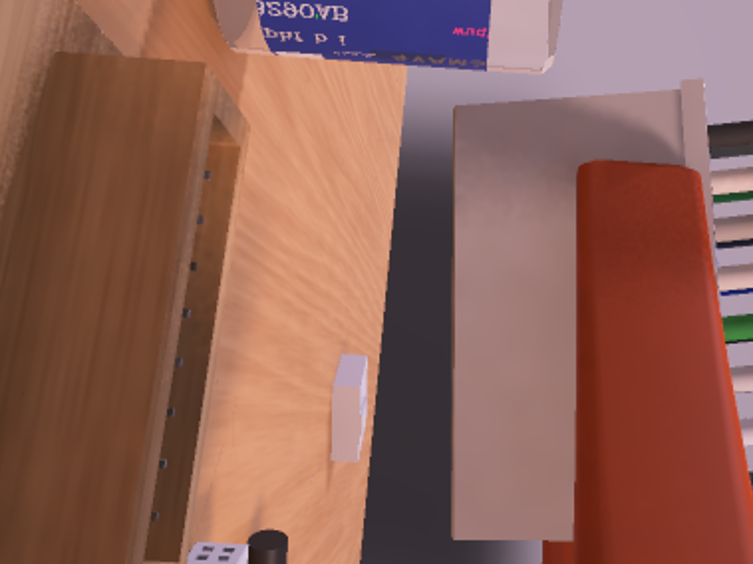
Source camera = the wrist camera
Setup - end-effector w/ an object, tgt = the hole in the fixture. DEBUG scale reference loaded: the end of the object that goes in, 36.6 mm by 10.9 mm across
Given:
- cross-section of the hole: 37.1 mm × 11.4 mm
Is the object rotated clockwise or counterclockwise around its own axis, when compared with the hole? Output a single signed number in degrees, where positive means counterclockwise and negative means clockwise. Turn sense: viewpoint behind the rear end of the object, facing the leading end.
1
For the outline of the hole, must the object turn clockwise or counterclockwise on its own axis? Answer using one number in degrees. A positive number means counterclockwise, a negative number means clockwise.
-1
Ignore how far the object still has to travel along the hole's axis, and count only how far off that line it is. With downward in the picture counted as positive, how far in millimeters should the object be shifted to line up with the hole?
+3.3 mm
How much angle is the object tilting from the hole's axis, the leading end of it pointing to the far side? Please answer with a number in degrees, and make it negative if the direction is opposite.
14
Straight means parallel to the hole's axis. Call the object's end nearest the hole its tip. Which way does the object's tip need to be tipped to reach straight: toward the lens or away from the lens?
Toward the lens, by 14°.
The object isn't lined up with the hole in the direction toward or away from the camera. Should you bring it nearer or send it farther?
Nearer
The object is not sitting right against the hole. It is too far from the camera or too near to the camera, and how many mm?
Too far from the camera, by 2.9 mm.
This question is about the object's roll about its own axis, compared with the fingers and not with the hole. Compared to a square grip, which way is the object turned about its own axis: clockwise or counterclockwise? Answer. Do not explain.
Counterclockwise
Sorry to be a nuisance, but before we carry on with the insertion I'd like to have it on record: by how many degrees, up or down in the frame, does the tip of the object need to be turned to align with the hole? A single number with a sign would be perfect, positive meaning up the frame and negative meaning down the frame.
+5°
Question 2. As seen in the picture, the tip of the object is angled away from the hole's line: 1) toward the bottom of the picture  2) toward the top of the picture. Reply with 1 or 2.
1
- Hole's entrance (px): (196, 336)
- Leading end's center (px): (467, 315)
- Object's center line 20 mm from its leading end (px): (689, 307)
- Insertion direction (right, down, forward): [-1.00, -0.07, -0.04]
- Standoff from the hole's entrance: 23.1 mm
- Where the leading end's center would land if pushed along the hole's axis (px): (209, 299)
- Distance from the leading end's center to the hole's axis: 4.4 mm
